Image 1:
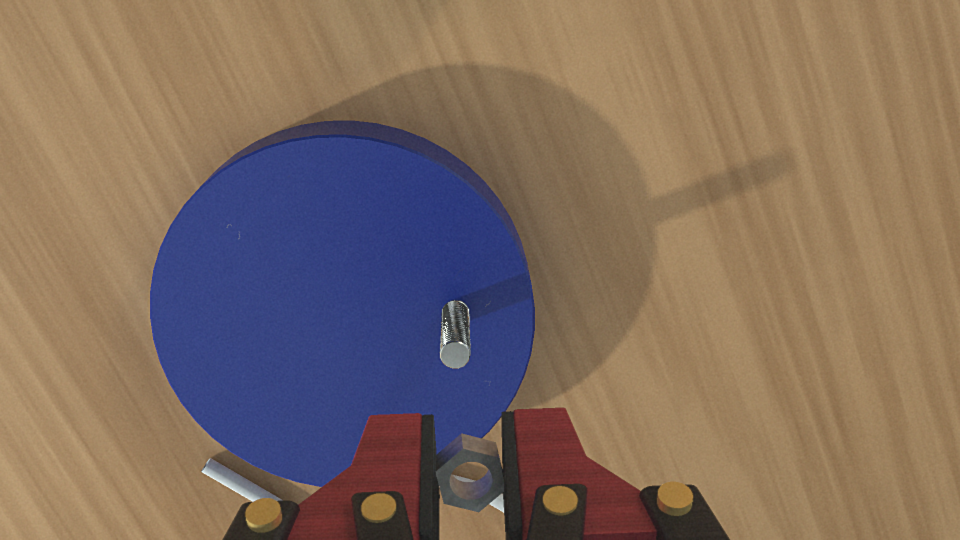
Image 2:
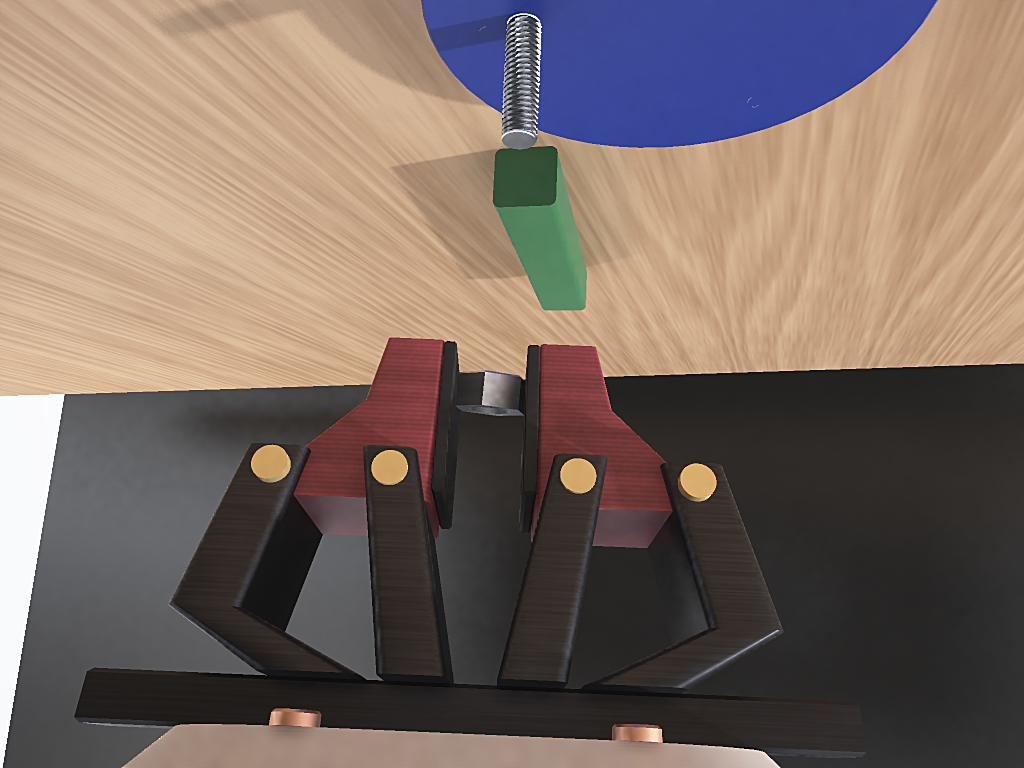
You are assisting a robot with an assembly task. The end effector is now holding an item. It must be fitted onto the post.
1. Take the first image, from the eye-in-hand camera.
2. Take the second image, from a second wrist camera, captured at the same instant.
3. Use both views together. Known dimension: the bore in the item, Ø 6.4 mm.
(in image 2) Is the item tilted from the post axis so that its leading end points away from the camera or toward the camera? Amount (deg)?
2.0° toward

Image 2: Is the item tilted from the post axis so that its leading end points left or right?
right

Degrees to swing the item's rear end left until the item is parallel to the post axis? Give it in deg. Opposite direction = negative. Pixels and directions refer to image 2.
-2.8

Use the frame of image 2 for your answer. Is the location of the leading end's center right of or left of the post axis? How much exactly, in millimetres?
2 mm left

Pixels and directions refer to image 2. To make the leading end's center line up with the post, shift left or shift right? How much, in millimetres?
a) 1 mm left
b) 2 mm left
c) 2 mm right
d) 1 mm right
c
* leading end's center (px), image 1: (469, 463)
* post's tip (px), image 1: (455, 355)
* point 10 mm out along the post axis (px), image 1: (454, 378)
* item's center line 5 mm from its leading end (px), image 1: (471, 480)
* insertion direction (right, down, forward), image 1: [-0.02, -0.34, 0.94]
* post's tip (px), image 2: (518, 140)
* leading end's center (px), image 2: (492, 377)
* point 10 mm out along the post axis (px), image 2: (516, 198)
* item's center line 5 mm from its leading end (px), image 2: (489, 409)
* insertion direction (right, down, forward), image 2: [0.04, -0.98, 0.20]
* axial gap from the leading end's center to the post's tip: 39 mm
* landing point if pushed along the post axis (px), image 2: (504, 139)
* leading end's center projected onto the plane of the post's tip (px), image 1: (467, 356)
